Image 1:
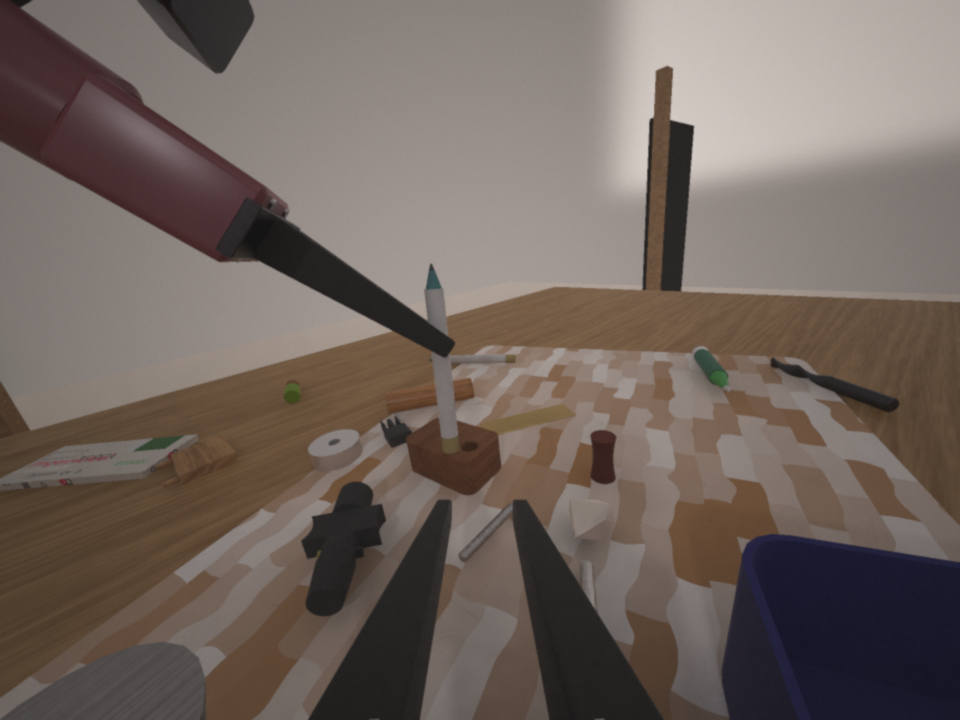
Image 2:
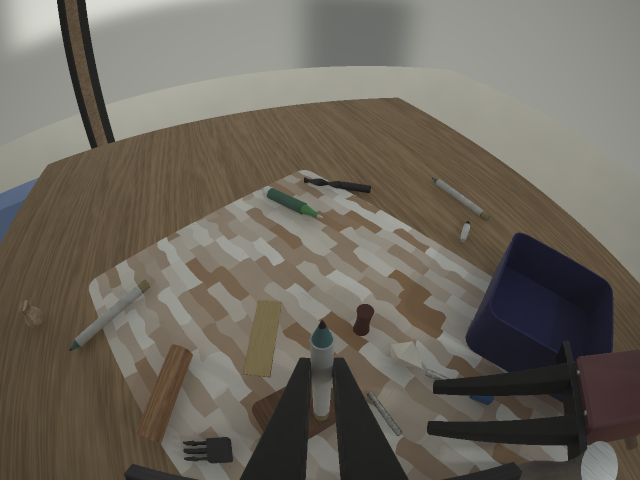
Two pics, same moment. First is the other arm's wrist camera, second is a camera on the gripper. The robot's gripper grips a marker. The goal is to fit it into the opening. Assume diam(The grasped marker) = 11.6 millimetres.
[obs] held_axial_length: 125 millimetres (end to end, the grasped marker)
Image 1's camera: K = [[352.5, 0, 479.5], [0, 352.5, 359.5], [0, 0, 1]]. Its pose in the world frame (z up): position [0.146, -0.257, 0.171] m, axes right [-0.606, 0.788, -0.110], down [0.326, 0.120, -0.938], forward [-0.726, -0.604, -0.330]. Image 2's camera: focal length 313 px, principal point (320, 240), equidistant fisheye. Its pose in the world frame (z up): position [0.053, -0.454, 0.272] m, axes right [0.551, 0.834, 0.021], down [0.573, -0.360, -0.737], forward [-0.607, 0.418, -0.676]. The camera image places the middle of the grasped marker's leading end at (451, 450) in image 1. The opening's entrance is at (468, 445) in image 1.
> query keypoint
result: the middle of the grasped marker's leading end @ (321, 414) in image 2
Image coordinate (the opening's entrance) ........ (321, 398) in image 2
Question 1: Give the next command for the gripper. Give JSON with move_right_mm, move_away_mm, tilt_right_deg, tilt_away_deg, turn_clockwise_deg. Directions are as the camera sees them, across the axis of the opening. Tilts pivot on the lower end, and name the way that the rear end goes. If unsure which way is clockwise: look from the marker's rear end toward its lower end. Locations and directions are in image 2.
{"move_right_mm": -1.1, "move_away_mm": 12.8, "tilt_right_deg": 1, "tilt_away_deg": -3, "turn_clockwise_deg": 0}
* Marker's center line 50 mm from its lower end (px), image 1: (444, 383)
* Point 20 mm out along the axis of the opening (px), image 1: (465, 420)
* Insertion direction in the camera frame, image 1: [0.11, 0.94, 0.33]
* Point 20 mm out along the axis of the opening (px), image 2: (321, 390)
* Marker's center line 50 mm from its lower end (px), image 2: (321, 389)
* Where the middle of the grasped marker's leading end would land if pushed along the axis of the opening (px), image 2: (321, 414)
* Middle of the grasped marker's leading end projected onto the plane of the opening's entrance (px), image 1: (451, 450)
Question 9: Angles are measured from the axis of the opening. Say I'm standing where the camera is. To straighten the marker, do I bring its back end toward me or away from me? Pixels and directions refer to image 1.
Toward
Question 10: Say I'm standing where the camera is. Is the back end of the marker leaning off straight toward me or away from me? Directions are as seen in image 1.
Away
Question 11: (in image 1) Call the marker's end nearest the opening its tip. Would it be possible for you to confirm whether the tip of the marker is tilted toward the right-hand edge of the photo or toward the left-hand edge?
It is tilted toward the left-hand edge.
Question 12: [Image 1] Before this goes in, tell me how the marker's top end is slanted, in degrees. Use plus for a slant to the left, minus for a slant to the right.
-2°
